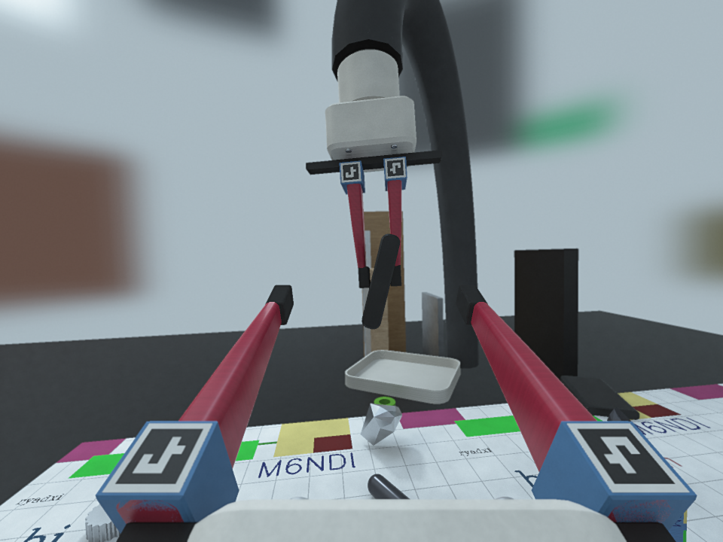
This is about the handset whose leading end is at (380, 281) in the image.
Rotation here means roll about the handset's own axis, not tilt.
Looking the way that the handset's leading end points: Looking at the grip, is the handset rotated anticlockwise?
Yes

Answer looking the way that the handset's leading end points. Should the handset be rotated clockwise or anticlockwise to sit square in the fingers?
Clockwise

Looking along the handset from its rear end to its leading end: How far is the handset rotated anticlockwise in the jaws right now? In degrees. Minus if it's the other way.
17.0

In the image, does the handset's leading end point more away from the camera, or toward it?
Toward
